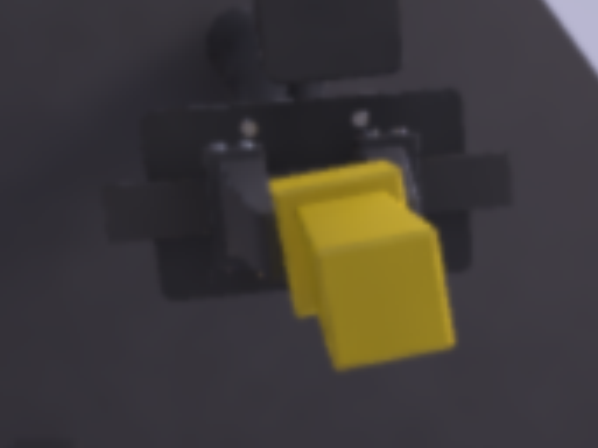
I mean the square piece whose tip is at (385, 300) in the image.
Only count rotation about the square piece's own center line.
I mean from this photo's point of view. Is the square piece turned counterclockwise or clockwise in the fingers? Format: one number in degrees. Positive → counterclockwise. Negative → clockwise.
+5
